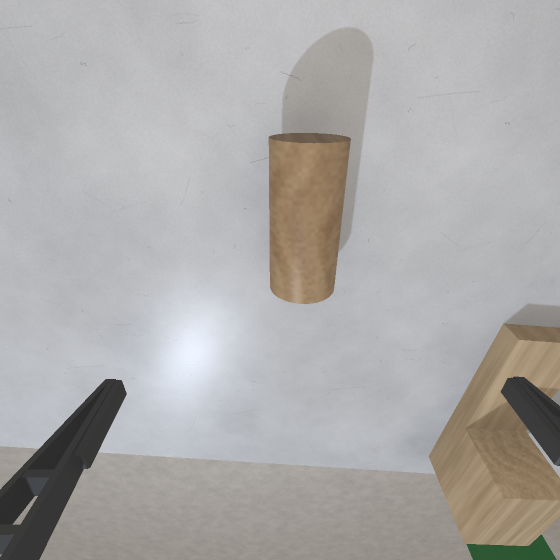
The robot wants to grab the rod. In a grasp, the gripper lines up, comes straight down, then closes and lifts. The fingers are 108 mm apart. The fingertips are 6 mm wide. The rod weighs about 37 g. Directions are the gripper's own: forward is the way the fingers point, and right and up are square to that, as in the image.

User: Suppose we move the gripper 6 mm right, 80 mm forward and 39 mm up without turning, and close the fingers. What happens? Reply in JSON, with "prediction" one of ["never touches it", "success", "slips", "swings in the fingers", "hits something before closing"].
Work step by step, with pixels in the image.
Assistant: Open fingertips: (190, 180) and (437, 179)
Their height above the table: 15 mm
Way in: clear.
The fingers overlap it by 18 mm from their tips.
Width at the pads: 32 mm
Once gripped, the pads press on it head-on.
Weight: about 37 g
Center of mass: (305, 220), 18 mm horizontally from the middle of where it's gripped
The pads can hold that.
Answer: {"prediction": "success"}

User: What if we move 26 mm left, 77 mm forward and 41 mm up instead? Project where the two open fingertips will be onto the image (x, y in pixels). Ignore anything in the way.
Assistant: (114, 176) and (367, 175)

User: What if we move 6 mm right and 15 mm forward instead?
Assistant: (162, 349) and (492, 347)

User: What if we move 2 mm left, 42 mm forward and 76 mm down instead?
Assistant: (190, 424) and (399, 423)
